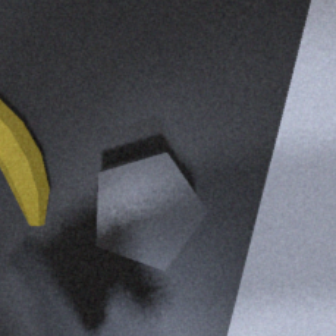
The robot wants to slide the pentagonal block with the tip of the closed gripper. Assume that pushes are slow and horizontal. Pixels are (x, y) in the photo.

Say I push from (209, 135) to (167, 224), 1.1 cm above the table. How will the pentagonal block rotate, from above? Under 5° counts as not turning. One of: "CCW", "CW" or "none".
CW
